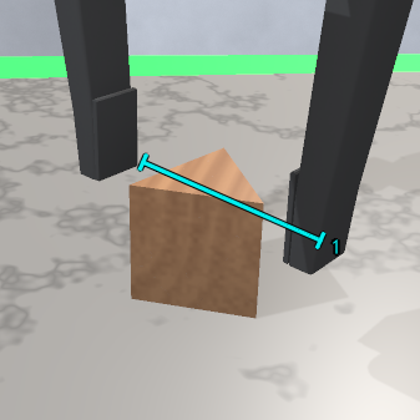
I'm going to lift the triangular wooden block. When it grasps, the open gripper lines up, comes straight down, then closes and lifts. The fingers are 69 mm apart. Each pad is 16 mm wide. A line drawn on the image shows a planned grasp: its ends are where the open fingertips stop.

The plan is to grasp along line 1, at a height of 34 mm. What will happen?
It's held firmly, and lifts cleanly.
